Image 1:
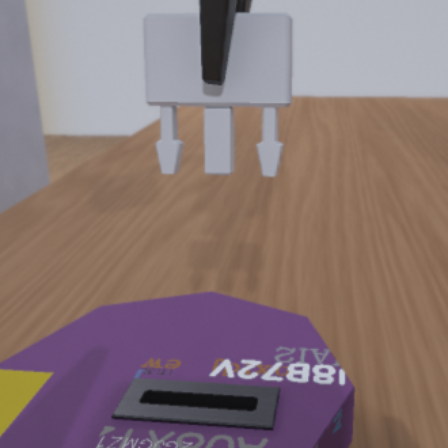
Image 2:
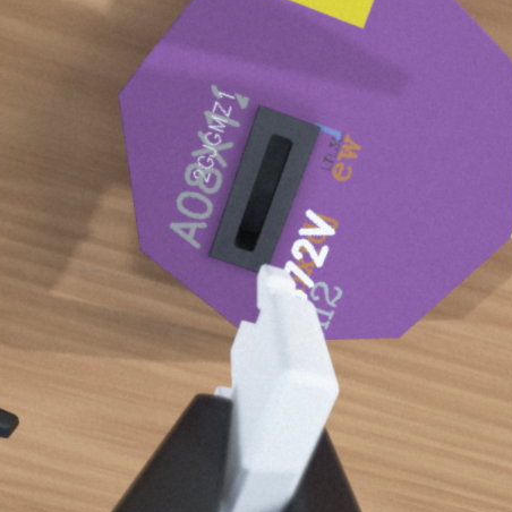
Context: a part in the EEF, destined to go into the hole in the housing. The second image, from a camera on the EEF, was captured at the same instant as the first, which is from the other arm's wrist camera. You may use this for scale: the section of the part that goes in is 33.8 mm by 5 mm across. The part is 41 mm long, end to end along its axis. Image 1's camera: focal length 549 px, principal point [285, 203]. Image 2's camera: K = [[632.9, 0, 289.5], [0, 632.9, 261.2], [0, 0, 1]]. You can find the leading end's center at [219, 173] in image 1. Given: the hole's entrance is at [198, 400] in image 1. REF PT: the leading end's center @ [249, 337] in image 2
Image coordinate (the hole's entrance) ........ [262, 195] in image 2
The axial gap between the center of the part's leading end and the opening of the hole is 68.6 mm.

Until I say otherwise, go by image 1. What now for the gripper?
Swing the part's rear end 7.8° toward the viewer, pivoting on its leading end. Move the part 8.8 mm to the left and 3.0 mm toward the viewer. Then guide it straight in.
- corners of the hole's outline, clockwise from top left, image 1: [145, 389], [259, 397], [255, 411], [137, 403]
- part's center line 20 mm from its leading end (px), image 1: [219, 97]
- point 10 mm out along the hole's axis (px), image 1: [197, 371]
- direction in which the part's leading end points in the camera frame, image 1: [-0.01, 0.98, 0.17]
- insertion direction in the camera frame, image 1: [0.00, 0.95, 0.31]
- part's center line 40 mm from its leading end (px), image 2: [263, 493]
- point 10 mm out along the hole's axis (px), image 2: [259, 204]
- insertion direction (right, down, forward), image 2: [0.03, -0.36, 0.93]
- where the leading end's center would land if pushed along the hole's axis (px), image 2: [270, 225]
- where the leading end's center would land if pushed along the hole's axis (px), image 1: [227, 391]
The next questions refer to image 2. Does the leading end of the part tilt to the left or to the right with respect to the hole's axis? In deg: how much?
left, 8.0°
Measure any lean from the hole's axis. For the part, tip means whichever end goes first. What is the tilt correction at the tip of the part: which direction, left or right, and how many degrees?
Right, 8.0°
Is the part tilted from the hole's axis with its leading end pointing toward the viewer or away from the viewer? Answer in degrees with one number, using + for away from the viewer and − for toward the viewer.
-0.7
